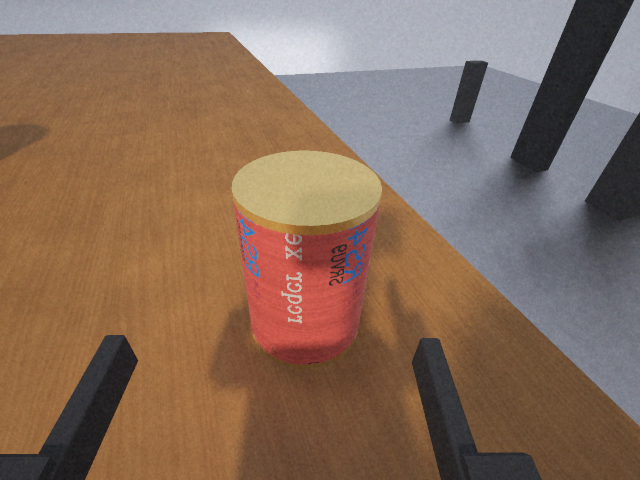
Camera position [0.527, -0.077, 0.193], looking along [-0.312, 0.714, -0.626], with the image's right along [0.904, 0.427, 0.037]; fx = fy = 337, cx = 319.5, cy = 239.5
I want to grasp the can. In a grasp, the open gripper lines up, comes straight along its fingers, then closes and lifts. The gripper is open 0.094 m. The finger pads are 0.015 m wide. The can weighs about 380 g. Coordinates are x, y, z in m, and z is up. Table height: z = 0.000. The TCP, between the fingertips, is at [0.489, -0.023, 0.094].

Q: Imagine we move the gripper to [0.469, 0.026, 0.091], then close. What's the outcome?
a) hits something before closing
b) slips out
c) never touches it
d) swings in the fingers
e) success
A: b

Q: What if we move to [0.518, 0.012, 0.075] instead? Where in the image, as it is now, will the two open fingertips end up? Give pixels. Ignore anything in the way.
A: [269, 336] and [494, 338]

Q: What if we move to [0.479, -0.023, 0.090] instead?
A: [116, 342] and [386, 344]
